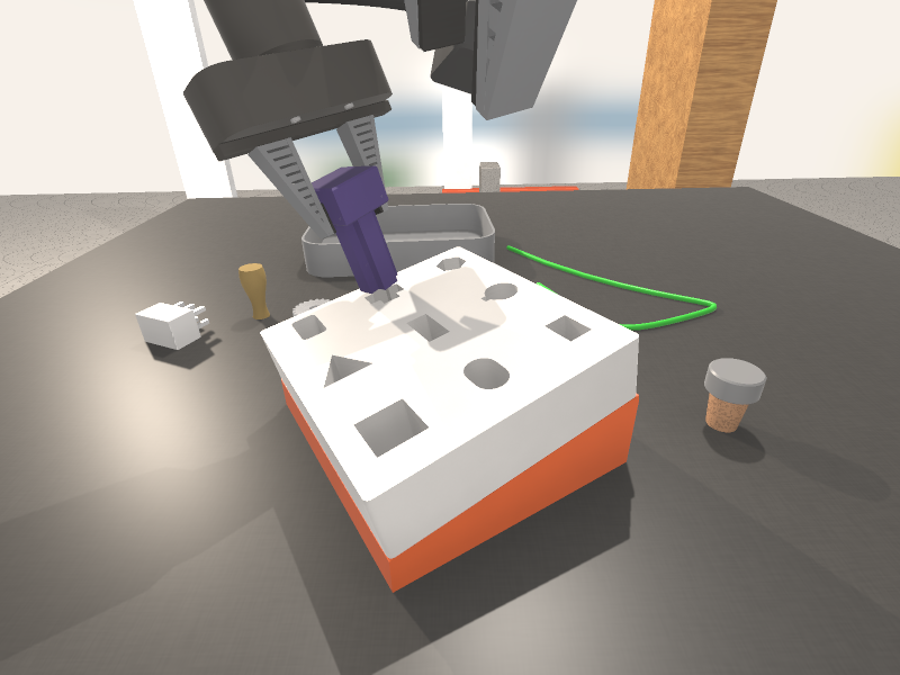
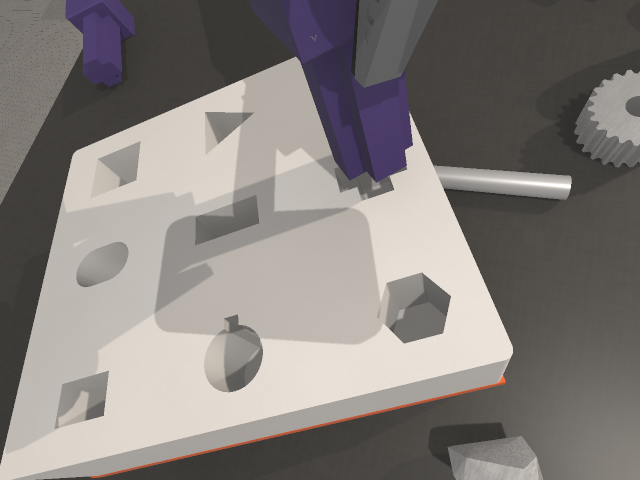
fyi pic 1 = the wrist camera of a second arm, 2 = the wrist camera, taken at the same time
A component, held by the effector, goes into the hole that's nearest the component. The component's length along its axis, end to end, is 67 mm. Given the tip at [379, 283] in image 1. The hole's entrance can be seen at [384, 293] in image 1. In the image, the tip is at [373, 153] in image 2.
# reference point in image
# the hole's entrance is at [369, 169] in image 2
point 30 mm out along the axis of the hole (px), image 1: [371, 249]
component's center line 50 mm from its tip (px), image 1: [349, 206]
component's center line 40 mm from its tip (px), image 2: [345, 32]
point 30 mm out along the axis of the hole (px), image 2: [346, 101]
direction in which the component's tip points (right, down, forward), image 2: [0.28, 0.54, 0.79]
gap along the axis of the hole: 6.4 mm
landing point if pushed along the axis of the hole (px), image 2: [376, 166]
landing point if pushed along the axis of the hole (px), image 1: [382, 292]

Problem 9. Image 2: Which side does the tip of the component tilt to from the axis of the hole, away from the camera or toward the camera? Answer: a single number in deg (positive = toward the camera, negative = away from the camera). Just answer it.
5

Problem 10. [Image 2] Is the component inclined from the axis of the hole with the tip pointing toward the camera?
yes

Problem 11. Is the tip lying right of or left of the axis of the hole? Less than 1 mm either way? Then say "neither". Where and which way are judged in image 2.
right

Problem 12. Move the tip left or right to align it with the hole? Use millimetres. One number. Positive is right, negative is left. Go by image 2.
-2.7

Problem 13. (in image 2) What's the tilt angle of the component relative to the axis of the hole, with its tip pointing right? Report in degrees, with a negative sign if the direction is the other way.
-3

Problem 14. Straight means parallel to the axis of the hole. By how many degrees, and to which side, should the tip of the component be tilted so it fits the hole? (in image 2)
3° to the right

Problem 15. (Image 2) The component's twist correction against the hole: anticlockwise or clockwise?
The twist correction is clockwise.
